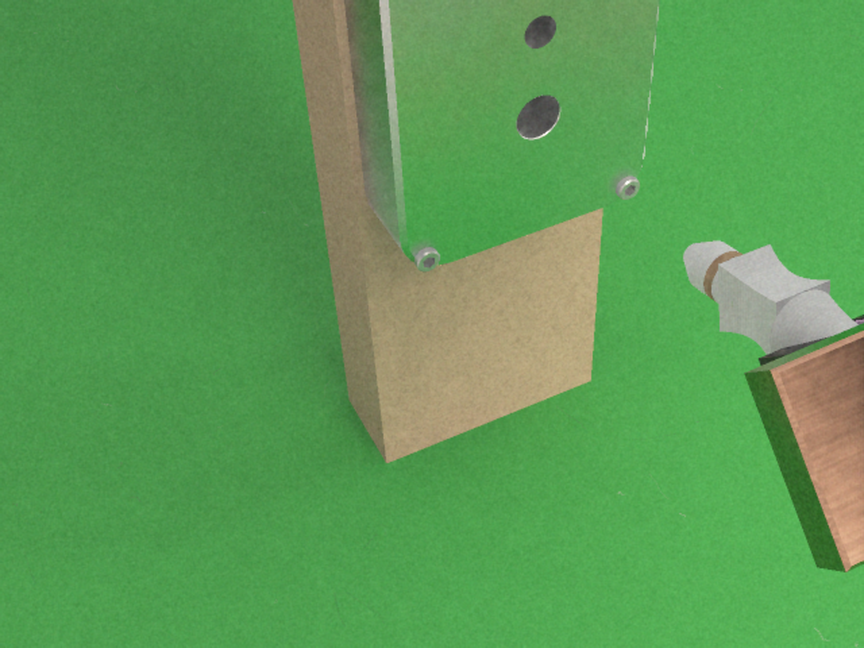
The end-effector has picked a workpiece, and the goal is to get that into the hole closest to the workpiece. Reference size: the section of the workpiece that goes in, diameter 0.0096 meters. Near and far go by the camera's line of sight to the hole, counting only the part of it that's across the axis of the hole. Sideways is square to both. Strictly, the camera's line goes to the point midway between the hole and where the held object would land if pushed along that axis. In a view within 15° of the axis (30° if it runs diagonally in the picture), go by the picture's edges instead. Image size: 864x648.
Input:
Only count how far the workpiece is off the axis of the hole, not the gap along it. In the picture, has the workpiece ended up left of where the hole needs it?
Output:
No
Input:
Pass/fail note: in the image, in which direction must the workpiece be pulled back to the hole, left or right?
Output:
Left
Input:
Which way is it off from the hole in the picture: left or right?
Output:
Right
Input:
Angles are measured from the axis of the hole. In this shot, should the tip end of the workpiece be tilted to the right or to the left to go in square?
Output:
It should be tilted to the right.
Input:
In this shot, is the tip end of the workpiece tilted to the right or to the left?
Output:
It's tilted to the left.
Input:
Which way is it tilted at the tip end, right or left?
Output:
left
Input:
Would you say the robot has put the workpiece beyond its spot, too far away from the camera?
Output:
No
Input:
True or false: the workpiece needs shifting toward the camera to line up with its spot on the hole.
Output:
False
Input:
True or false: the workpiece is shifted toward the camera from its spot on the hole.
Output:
True
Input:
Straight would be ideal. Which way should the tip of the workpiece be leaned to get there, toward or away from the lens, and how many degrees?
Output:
Toward the lens, 11°
